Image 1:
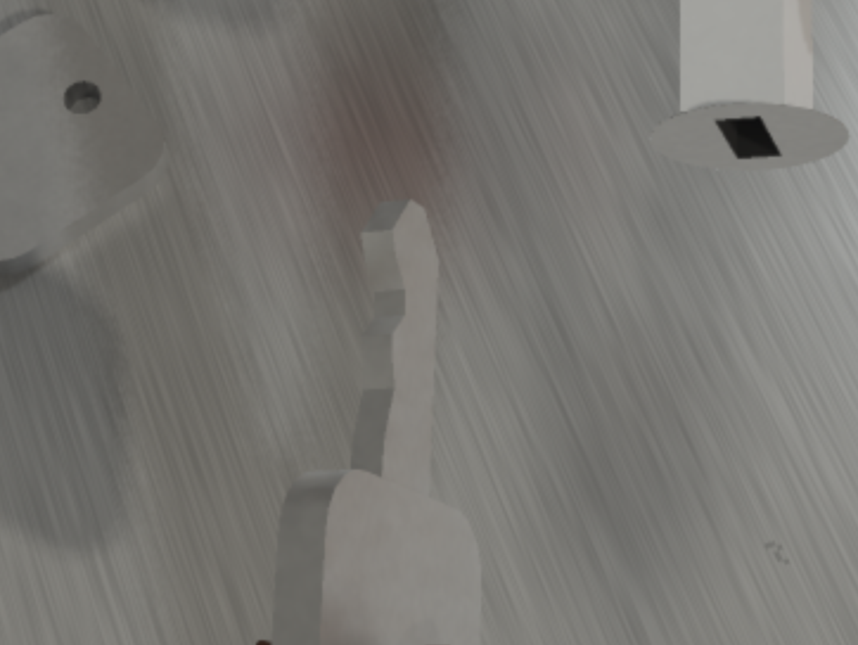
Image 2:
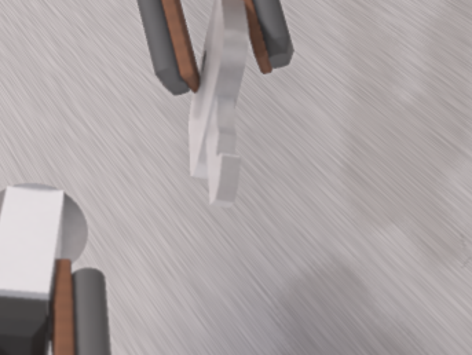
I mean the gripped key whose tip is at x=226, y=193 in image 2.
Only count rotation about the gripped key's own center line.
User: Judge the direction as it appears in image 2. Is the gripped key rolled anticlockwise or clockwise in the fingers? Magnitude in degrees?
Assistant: clockwise, 28°
